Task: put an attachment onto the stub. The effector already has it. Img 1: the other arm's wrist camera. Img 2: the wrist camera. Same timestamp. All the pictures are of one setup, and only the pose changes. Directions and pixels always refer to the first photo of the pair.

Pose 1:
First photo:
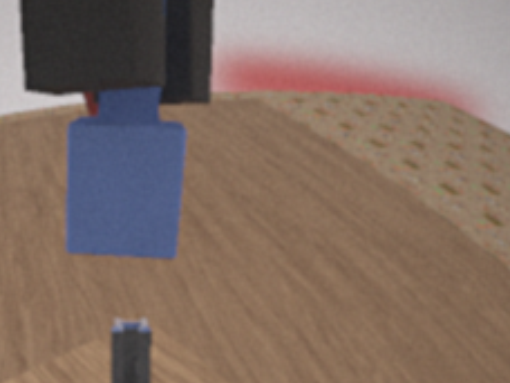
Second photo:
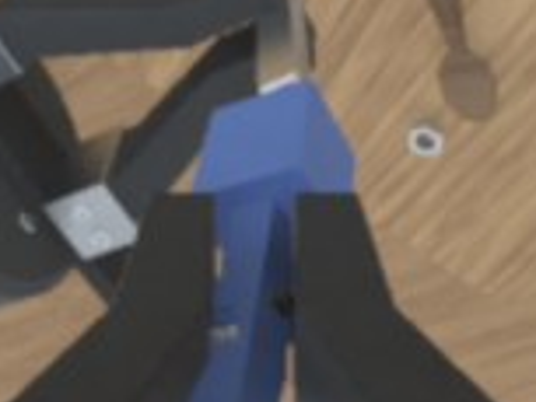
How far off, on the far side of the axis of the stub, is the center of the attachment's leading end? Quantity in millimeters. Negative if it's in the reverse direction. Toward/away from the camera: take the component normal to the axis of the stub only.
0.0
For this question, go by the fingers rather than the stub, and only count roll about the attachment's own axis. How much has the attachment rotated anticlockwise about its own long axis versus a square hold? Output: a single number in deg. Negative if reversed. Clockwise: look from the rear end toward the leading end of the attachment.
28
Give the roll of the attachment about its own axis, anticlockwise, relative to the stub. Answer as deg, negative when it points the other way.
-1

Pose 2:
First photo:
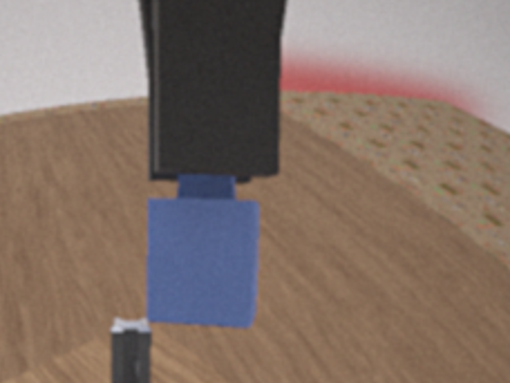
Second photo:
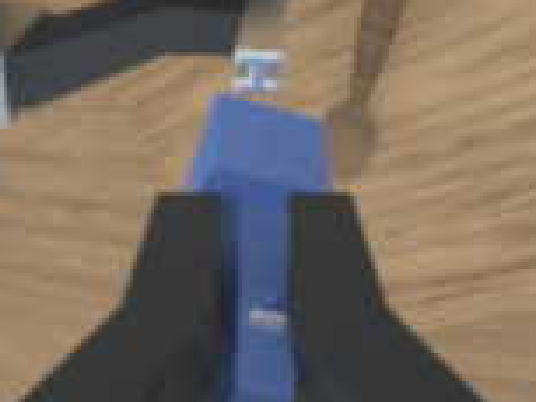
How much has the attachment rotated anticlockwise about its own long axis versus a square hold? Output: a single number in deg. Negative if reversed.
-17
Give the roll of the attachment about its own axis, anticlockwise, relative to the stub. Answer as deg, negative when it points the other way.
-16

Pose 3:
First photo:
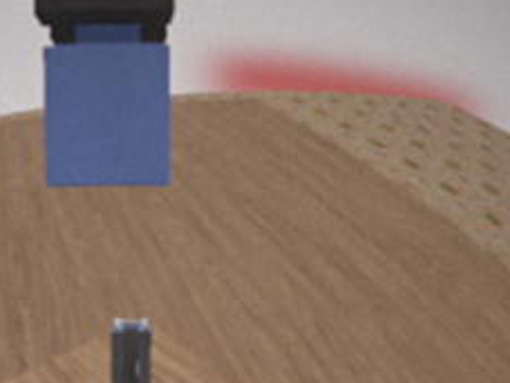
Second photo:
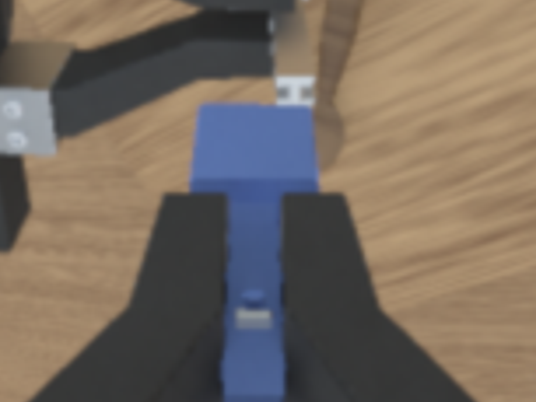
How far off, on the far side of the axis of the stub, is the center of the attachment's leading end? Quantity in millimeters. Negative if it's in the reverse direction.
-7.6
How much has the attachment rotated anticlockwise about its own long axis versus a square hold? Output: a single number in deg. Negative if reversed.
0
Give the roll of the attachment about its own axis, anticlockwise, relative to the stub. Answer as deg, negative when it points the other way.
0

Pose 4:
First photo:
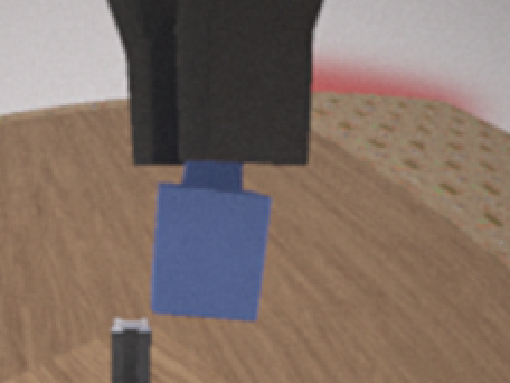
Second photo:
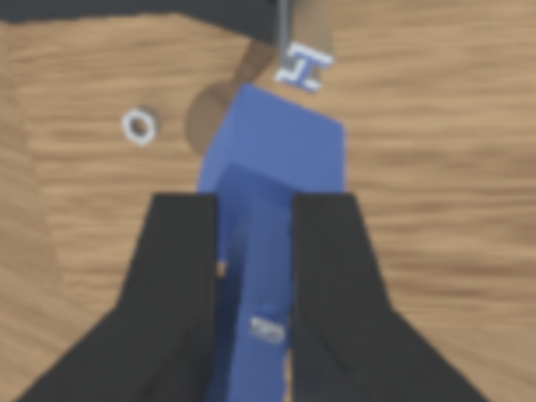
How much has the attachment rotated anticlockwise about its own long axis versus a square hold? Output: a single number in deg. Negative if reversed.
-24
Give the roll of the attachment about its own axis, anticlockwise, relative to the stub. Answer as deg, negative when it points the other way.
-1
